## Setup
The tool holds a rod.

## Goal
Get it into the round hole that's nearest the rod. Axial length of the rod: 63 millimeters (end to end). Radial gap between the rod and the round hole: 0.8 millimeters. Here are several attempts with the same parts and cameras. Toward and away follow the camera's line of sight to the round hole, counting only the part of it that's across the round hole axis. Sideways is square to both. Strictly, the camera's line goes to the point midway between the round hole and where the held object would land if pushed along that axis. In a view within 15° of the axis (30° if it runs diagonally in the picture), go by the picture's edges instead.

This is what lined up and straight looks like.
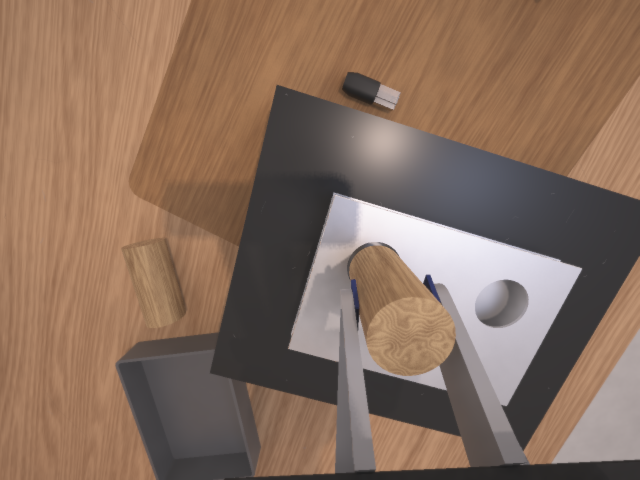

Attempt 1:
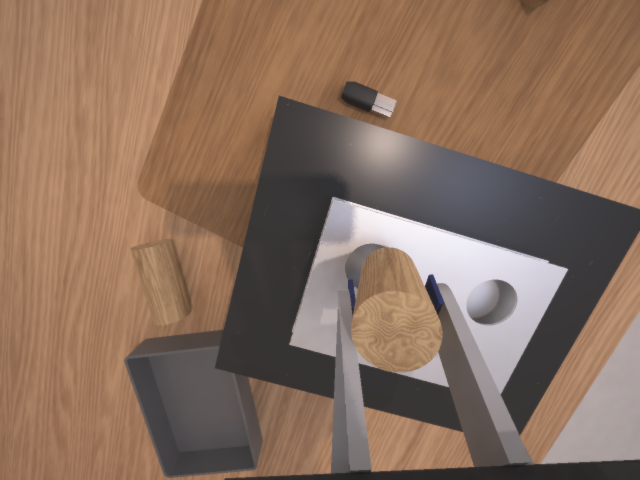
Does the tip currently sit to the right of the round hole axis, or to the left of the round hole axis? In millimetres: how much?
7 mm right
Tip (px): x=388, y=273
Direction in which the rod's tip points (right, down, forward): [0.20, -0.20, 0.96]

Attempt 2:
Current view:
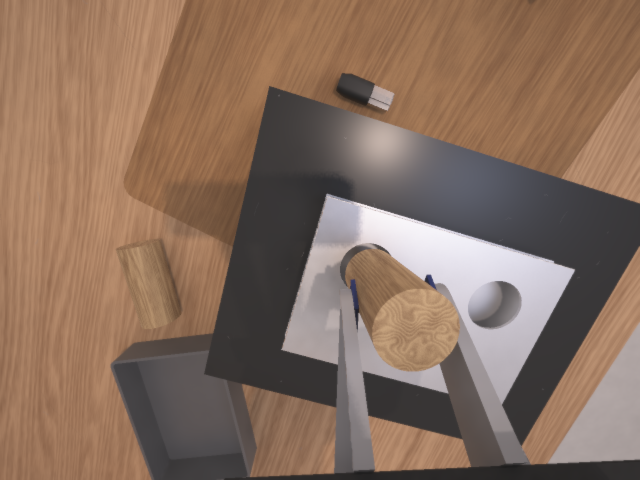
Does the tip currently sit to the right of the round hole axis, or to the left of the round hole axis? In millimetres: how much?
1 mm right
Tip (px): x=371, y=274
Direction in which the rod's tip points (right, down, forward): [-0.05, -0.17, 0.98]

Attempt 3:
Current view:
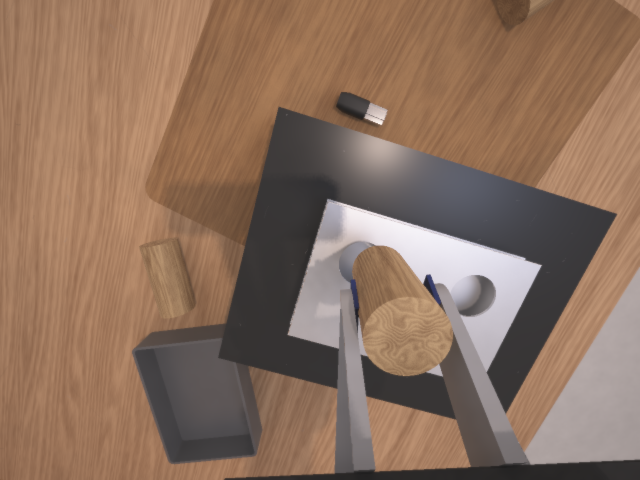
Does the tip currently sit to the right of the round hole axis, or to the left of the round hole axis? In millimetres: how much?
7 mm right
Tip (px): x=379, y=271
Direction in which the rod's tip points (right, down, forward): [0.06, -0.24, 0.97]

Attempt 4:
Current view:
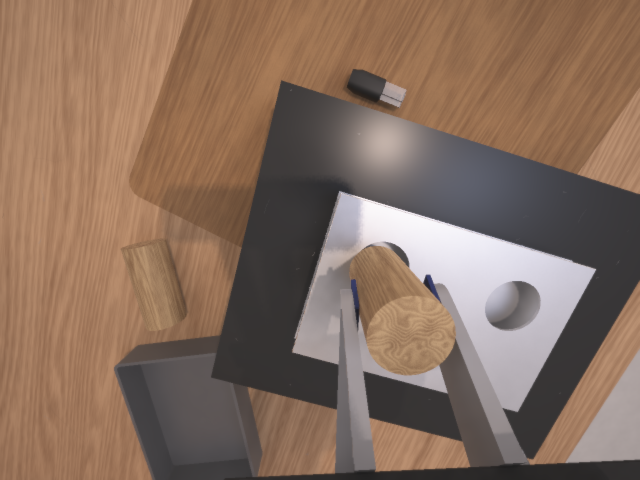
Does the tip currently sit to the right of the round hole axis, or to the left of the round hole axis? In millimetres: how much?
3 mm left
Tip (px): x=375, y=271
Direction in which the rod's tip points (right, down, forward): [0.01, -0.23, 0.97]

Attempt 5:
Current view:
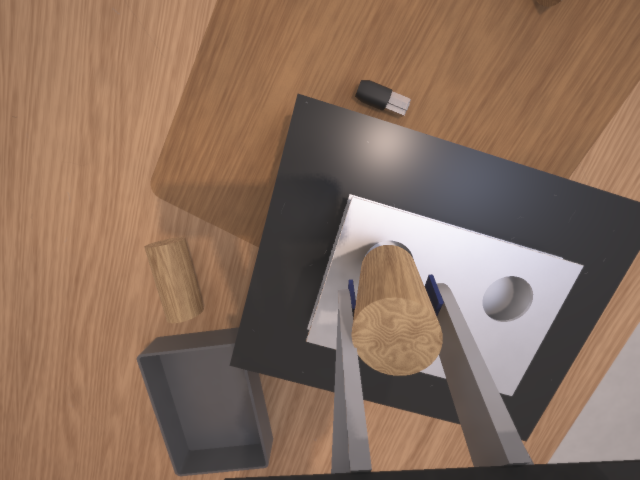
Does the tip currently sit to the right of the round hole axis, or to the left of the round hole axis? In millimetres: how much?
4 mm left
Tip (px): x=388, y=270
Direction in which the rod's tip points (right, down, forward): [0.19, -0.25, 0.95]
